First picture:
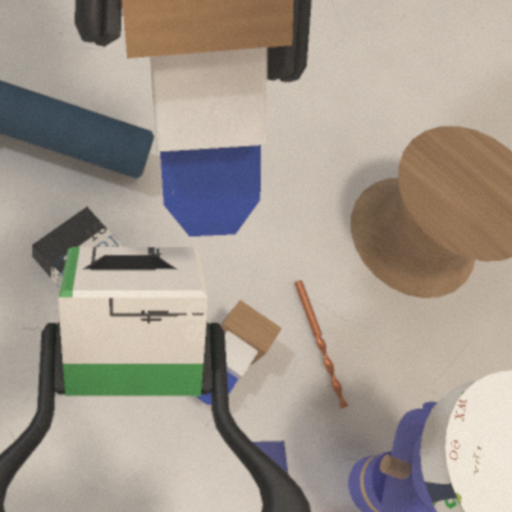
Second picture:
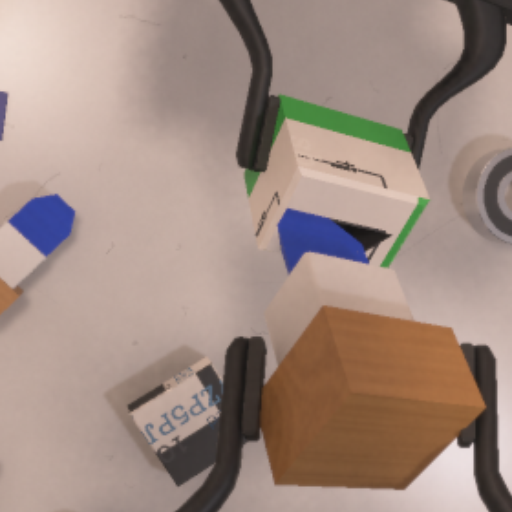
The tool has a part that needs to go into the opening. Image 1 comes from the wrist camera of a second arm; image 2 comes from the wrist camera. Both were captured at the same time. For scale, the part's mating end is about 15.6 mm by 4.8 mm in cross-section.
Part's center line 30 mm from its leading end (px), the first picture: [206, 42]
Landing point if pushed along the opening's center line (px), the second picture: [294, 177]
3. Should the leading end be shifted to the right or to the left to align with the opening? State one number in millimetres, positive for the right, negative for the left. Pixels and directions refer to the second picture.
5.5
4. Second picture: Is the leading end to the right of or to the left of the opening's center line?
Left
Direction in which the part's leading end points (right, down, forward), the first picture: [0.09, 0.87, 0.48]
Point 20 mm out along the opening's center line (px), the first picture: [129, 160]
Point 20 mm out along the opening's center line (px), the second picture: [365, 315]
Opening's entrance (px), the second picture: [343, 237]
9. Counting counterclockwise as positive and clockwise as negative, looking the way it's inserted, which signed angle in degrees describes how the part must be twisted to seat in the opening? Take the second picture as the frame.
5°
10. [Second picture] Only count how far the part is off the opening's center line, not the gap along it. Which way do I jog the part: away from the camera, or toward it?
away
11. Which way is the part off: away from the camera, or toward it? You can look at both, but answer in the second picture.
toward
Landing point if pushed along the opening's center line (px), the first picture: [208, 288]
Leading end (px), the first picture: [212, 233]
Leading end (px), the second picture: [304, 218]
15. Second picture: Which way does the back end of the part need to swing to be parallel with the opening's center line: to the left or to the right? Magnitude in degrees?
Left, 3°
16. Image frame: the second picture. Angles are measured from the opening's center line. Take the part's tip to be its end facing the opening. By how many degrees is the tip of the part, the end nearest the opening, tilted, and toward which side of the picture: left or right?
3° to the left
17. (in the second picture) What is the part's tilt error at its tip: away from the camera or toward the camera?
The tip is off by 5° toward the camera.
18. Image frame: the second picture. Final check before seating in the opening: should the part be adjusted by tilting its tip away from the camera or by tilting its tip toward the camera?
It should be adjusted by tilting its tip 5° away from the camera.
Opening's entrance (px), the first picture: [130, 261]
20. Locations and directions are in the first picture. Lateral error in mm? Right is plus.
14.7 mm
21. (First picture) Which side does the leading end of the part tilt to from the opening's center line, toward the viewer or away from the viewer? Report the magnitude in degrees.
Toward, 2°
